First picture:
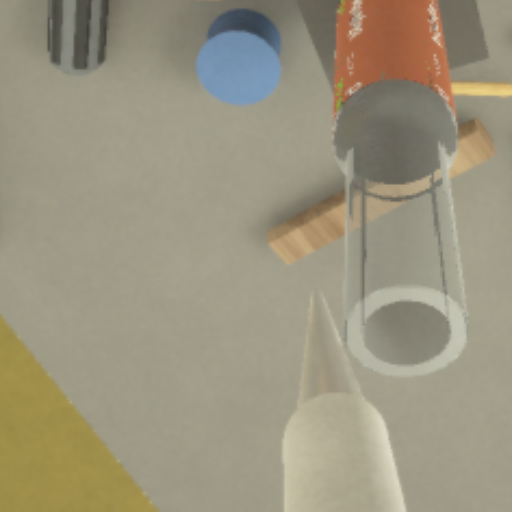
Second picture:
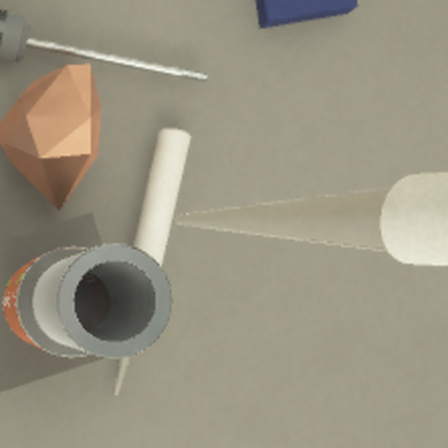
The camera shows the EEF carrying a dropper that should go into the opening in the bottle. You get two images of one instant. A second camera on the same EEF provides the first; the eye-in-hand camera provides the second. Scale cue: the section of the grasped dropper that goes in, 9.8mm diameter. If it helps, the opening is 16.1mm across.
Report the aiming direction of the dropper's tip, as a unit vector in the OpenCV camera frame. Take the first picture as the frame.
[-0.08, -0.19, 0.98]
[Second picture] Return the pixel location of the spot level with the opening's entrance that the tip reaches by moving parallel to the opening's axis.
(175, 220)
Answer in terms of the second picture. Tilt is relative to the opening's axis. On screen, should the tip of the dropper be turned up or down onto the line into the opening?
down
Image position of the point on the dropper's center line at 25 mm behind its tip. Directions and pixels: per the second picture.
(269, 219)
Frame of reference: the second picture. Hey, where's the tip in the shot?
(178, 219)
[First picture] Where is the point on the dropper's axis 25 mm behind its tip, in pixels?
(323, 349)
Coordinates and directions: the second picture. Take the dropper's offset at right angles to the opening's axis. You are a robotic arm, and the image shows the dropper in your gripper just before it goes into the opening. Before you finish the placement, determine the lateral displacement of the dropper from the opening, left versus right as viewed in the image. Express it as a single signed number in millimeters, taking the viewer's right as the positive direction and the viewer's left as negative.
+11.7 mm
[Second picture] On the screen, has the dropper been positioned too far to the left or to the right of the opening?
It has been positioned too far to the right.
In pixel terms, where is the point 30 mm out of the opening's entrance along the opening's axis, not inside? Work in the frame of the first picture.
(413, 469)
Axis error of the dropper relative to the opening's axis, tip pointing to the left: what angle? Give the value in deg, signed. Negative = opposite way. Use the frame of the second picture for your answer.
23
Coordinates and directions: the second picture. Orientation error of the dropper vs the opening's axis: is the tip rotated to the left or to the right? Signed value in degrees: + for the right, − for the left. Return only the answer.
-23
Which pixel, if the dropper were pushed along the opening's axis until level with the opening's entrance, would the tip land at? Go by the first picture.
(317, 285)
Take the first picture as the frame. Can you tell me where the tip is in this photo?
(316, 294)
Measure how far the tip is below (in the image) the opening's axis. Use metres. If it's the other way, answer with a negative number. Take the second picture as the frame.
-0.0158
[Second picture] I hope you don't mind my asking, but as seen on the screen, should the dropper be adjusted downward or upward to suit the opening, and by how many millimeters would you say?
Downward, 15.8 mm
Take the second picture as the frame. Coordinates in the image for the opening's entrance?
(114, 301)
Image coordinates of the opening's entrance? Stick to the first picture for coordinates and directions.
(406, 333)
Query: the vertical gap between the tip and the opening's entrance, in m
0.0025
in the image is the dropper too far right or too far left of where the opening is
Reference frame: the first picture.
too far left
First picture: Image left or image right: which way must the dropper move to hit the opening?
Image right
